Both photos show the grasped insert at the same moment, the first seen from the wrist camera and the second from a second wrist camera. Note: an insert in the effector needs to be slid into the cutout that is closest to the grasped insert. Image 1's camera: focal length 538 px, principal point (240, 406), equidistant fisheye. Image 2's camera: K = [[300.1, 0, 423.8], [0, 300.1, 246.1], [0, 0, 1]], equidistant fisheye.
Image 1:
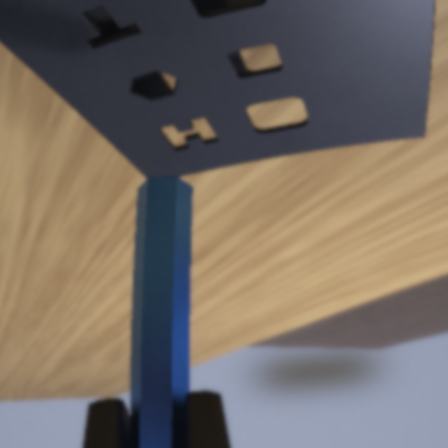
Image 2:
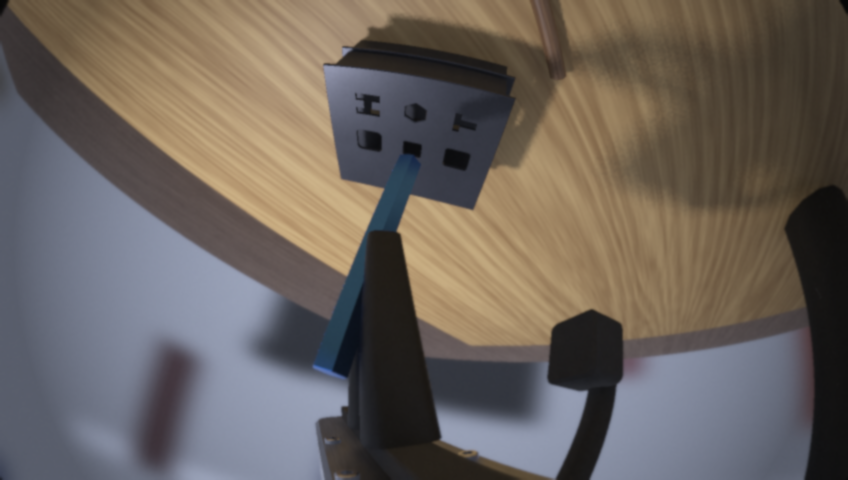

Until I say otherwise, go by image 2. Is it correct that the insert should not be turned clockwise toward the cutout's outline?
Yes

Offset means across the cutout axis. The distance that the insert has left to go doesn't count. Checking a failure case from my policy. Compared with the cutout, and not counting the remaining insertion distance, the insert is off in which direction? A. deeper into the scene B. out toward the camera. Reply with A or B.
A

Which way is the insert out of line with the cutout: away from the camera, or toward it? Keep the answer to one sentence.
It is out of line away from the camera.

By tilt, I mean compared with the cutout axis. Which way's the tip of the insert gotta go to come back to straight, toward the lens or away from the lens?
Toward

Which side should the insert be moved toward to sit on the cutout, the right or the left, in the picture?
left
